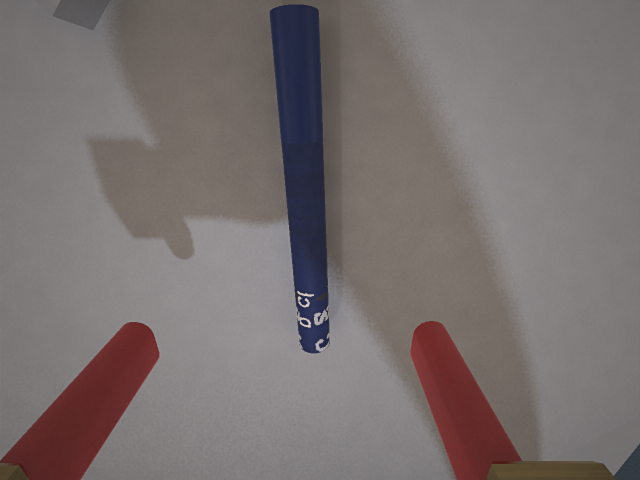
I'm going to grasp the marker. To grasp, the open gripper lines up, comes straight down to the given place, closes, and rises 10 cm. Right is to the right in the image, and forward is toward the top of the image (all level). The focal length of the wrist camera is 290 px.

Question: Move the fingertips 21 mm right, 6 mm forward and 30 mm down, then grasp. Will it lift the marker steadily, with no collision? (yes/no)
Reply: no

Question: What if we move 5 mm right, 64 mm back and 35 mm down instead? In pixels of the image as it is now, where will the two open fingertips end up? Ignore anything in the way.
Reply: (226, 386) and (385, 386)

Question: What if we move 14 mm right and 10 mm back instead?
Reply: (204, 362) and (447, 361)
